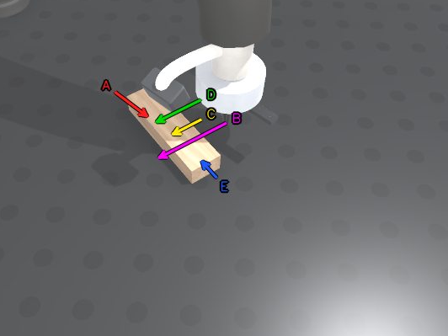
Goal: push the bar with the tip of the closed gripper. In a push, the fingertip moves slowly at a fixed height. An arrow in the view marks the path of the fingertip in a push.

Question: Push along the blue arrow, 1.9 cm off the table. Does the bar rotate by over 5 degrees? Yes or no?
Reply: No
